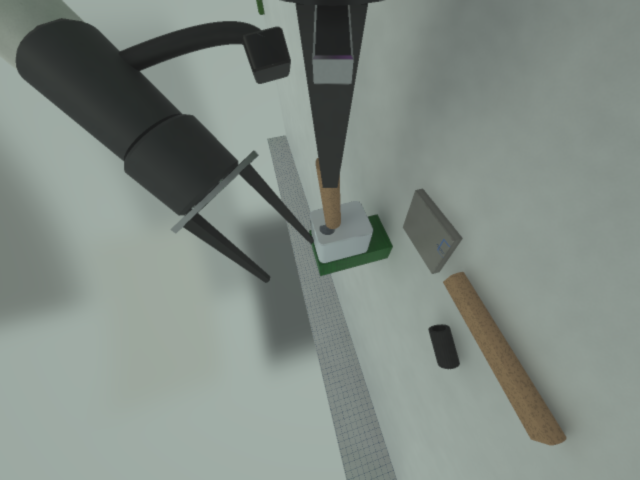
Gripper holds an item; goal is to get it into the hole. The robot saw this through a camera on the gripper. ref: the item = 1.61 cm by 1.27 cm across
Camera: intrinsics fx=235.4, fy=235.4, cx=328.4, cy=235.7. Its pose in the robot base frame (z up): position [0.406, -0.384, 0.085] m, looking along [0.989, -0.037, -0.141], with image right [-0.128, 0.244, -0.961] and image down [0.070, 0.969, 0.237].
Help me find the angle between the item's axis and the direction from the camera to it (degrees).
26°

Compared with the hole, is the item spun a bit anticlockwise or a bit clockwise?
clockwise

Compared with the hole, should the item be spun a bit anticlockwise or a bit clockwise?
anticlockwise

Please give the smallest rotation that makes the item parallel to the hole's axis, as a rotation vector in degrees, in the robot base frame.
[3, -5, 7]

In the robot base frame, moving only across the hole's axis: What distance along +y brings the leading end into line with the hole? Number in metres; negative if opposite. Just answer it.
0.0043

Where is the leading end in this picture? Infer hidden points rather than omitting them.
(333, 221)

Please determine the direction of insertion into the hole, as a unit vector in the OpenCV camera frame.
[0.00, 0.52, 0.86]

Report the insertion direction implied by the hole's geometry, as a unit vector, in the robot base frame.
[0.88, 0.47, 0.00]

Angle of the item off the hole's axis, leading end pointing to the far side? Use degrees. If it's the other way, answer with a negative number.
9

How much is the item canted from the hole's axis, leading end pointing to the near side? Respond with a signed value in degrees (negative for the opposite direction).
-9

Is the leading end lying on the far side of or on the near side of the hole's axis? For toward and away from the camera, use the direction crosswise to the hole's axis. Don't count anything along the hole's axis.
far side

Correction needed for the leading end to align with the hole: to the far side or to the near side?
near side

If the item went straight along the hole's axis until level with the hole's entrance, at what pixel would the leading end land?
(333, 222)

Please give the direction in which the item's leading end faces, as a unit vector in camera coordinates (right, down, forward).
[0.06, 0.38, 0.92]

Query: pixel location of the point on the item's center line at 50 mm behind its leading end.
(330, 195)

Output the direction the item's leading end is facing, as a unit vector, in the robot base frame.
[0.93, 0.35, -0.10]

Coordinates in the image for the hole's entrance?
(327, 228)

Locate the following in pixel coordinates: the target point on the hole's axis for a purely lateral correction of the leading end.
(327, 227)

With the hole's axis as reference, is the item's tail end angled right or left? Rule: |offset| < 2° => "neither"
left

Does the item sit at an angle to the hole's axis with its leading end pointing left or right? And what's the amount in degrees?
right, 3°

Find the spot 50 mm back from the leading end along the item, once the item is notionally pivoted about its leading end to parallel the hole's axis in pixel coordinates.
(333, 188)

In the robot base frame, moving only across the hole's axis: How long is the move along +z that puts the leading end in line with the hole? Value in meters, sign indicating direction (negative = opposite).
0.0074

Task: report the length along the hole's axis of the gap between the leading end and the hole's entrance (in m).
0.0014 m
